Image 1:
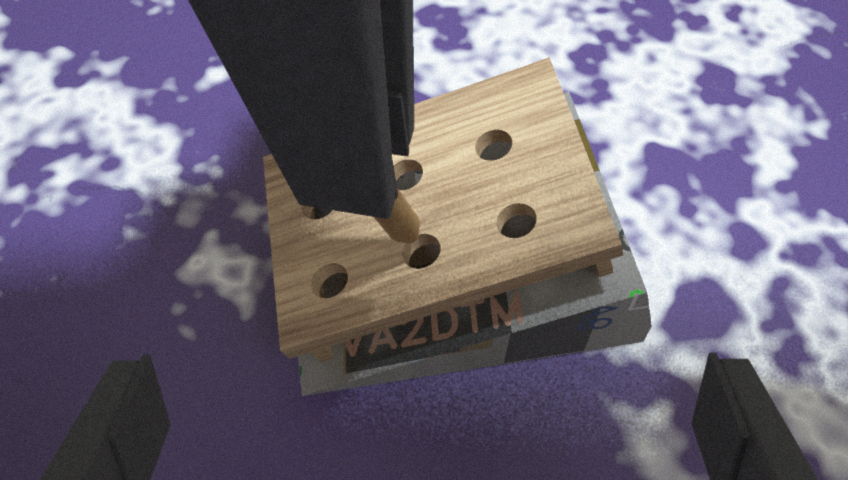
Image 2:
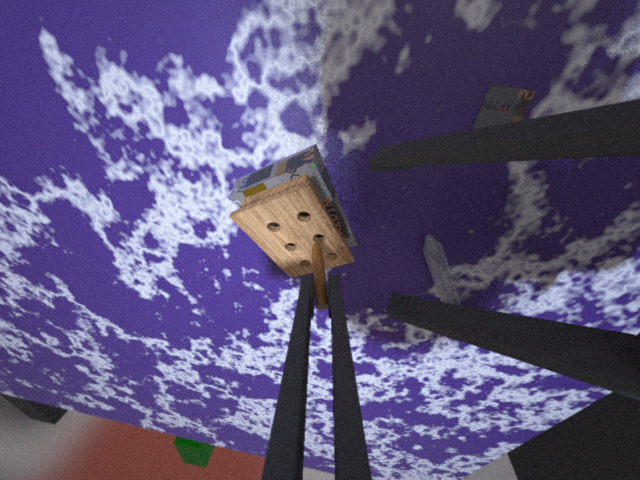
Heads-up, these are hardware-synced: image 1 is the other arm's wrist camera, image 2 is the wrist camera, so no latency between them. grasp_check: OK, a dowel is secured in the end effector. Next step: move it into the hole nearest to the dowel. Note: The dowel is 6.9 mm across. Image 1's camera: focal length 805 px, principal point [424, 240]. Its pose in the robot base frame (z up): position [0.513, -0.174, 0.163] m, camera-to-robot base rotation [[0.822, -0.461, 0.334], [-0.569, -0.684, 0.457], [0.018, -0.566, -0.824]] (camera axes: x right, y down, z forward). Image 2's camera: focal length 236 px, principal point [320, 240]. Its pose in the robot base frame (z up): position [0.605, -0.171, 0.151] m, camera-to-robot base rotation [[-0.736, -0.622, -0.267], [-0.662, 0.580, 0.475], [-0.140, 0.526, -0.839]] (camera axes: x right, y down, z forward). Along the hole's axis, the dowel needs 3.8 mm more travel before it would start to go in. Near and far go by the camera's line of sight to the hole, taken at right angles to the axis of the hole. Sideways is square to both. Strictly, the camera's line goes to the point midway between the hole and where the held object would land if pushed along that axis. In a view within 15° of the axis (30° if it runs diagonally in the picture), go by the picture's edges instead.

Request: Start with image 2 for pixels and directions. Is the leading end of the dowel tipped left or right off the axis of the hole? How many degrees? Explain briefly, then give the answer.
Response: Leading end at [316, 244]
30 mm back along its center line: [320, 287]
If it were straight, that would be at [315, 287]
The difference has a component of 5.1 px right
At about 1.87 px/mm, that's 5.1 / 1.87 = 2.7 mm
Its tail end leans asin(2.7 / 30) = 5° that way, so its leading end points left
=> Left, 5°
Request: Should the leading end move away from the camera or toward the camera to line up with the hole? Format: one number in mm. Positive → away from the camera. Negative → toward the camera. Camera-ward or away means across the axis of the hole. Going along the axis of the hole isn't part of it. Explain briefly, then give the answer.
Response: Image 2: leading end at [316, 244], hole at [318, 238]
Image 1: leading end at [410, 234], hole at [421, 251]
Let g be the gap along the axis, d the offset away from image 2's camera, and s the offset to the right in image 2
s ≈ -1.5 mm
In image 2 it looks 3.9 mm out along the axis: 0.75 g + 0.67 d = 3.9
In image 1 it looks -0.3 mm across the axis (right is positive): -0.75 d - 0.67 s = -0.3
Solving: g = 3.6 mm, d = 1.7 mm
=> -1.7
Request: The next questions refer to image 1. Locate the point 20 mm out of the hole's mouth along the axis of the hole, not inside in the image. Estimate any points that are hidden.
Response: [389, 197]
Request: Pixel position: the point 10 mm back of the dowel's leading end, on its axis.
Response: [393, 212]
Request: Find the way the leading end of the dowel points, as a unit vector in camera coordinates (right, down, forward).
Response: [0.31, 0.42, 0.86]
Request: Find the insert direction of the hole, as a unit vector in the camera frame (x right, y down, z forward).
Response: [0.29, 0.50, 0.82]
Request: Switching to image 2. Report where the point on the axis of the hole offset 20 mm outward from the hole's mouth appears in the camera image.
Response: [318, 264]
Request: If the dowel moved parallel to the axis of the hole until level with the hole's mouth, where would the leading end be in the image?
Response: [316, 240]
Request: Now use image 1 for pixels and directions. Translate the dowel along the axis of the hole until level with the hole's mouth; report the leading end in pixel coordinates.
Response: [415, 244]
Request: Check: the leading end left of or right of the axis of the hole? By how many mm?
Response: Left, 0.3 mm
